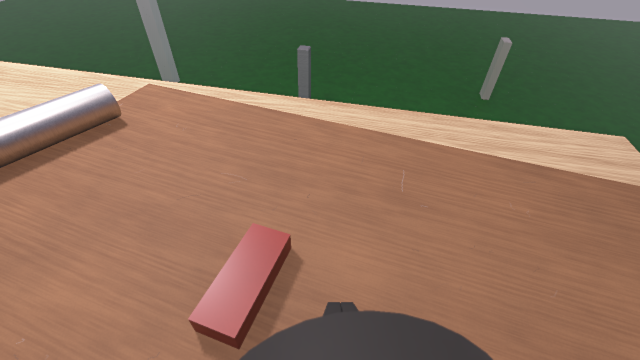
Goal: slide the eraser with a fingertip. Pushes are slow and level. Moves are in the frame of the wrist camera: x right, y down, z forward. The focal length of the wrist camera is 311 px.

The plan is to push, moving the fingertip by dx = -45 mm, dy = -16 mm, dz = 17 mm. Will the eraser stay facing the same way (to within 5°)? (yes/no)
no

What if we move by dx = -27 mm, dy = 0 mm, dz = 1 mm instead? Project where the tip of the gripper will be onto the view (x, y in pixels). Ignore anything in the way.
(283, 308)
